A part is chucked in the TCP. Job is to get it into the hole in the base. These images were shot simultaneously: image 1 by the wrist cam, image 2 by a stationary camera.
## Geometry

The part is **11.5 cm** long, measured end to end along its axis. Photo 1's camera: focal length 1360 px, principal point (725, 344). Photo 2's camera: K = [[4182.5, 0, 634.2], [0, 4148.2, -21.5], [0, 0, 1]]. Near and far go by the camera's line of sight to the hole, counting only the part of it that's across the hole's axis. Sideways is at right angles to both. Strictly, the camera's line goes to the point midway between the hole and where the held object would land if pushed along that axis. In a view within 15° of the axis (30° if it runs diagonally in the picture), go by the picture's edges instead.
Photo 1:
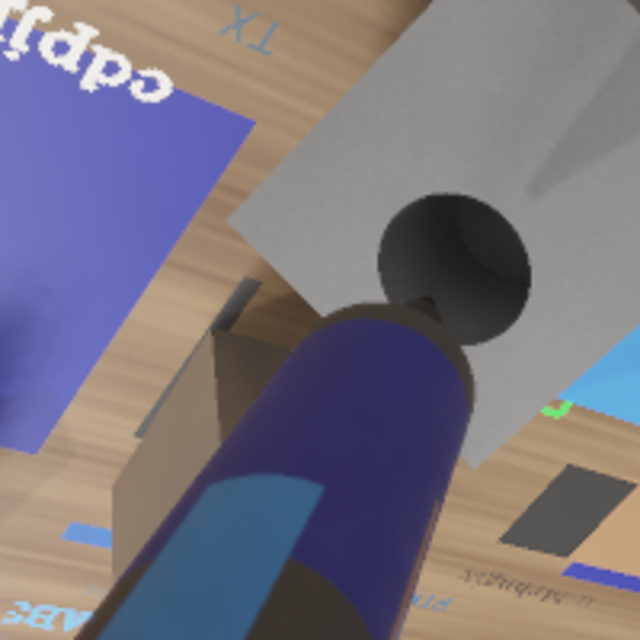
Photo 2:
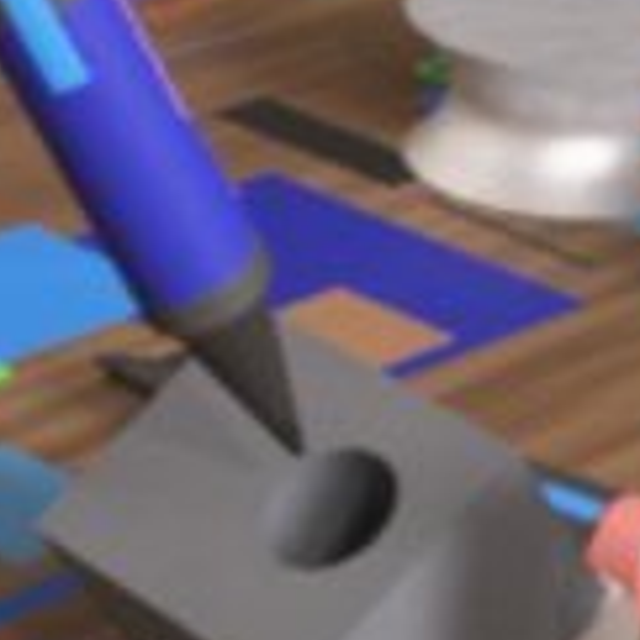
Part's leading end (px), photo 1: (427, 303)
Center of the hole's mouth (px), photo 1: (454, 270)
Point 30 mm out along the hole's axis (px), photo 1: (365, 343)
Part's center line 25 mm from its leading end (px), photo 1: (391, 371)
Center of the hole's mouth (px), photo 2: (330, 508)
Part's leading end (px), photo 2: (299, 453)
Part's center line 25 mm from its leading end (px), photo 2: (224, 320)
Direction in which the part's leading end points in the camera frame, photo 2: [0.36, 0.78, 0.51]
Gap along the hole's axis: 12.2 mm
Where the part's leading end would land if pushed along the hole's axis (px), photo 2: (335, 503)
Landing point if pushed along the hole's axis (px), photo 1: (459, 276)
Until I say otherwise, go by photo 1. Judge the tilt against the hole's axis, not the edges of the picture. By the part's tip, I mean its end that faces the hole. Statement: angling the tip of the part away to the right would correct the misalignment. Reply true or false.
true
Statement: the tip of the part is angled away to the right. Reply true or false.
false
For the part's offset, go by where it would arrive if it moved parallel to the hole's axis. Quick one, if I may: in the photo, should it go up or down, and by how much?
Up, 0.7 mm
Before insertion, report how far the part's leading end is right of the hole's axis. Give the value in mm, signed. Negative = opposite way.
0.7
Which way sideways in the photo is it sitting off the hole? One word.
right
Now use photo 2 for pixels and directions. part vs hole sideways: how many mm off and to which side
0.9 mm, right
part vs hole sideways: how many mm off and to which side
0.9 mm, right
